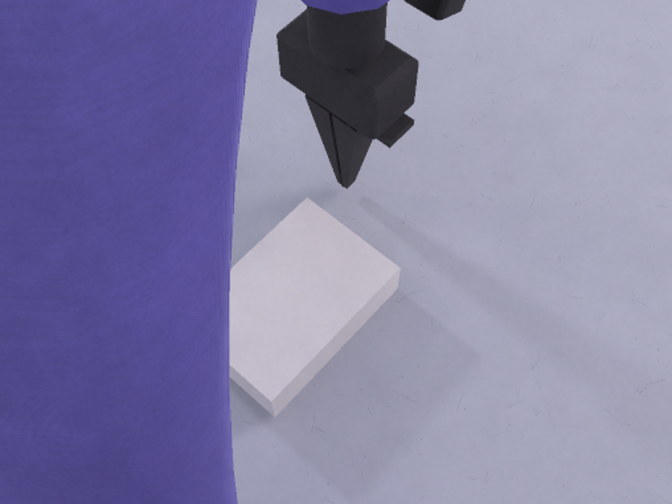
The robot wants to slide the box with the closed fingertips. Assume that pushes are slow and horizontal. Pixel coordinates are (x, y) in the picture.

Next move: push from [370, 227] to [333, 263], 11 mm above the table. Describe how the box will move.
It slides along with almost no turn.
